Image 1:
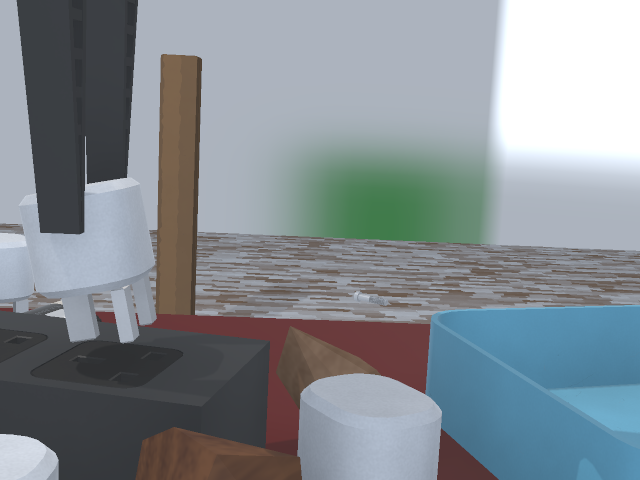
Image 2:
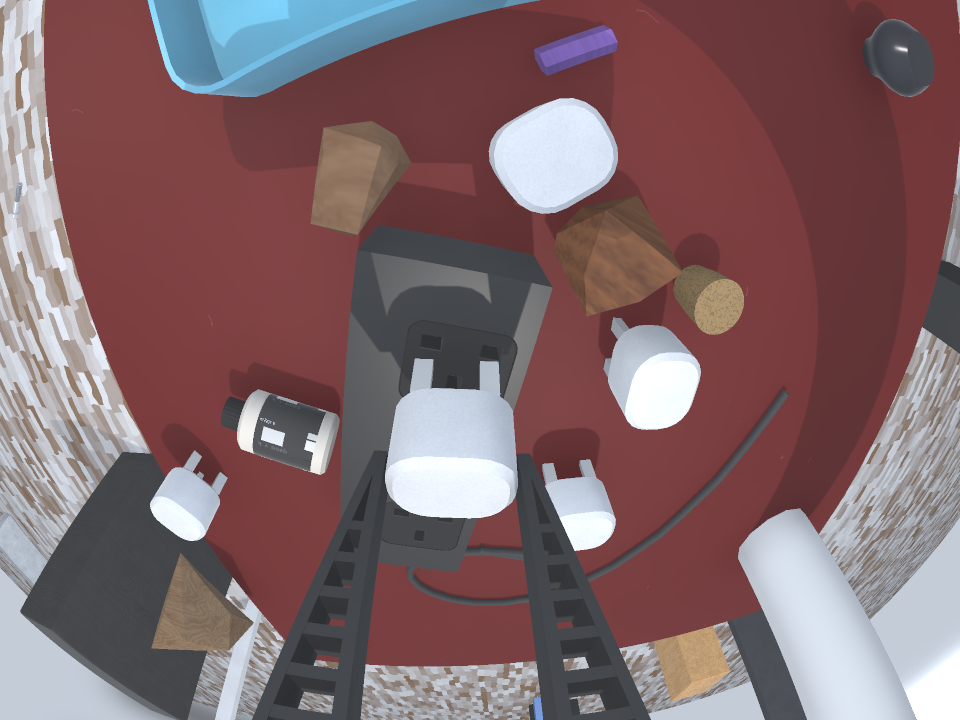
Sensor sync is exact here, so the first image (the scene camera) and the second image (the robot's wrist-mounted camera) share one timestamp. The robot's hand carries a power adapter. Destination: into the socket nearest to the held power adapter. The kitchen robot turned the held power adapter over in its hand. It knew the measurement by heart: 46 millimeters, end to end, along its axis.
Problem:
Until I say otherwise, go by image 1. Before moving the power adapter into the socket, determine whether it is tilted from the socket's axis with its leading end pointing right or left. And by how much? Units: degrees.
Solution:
Right, 11.3 deg
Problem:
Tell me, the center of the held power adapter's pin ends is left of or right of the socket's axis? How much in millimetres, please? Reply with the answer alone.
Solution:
Left, 0.4 mm
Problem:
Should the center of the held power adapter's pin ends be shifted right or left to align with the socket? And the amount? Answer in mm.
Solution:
Right, 0.4 mm
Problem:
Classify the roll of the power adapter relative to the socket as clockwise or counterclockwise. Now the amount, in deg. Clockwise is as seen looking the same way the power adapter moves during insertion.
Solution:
Counterclockwise, 9.8 deg
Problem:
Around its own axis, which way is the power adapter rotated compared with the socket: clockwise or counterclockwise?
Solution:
Counterclockwise
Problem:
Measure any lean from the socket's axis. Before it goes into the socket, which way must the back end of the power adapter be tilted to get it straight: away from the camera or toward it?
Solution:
The back end must be tilted 4.9° toward the camera.
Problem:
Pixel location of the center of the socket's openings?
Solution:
(110, 362)
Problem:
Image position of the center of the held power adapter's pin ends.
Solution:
(109, 335)
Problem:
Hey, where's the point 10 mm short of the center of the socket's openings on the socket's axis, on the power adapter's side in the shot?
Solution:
(110, 330)
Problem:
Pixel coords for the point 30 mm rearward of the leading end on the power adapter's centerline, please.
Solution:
(90, 239)
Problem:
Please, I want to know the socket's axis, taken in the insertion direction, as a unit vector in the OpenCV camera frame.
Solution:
[-0.05, 0.99, 0.16]
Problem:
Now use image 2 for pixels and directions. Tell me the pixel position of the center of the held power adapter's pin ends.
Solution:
(456, 383)
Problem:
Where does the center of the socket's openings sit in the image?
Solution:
(456, 370)
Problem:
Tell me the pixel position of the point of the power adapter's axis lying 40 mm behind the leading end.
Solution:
(451, 478)
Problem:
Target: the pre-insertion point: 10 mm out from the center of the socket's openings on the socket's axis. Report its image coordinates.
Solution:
(456, 384)
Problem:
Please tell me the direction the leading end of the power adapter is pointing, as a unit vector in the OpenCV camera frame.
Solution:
[0.00, -0.67, 0.75]
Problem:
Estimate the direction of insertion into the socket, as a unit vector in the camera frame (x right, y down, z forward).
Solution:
[-0.04, -0.49, 0.87]
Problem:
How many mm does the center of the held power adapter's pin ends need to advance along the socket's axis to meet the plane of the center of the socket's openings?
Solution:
8.3 mm
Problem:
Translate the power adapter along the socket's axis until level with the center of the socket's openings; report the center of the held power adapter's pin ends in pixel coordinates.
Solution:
(456, 371)
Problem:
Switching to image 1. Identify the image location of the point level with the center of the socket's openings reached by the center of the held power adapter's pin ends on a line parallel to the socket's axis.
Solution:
(109, 362)
